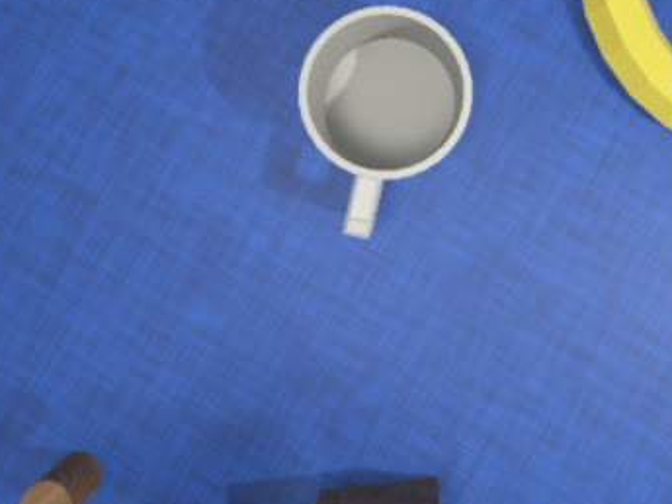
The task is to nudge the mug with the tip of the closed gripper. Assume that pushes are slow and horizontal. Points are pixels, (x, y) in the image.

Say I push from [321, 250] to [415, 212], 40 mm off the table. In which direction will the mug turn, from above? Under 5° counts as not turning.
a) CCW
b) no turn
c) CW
a

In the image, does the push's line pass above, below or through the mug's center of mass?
Below it

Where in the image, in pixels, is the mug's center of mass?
[386, 110]
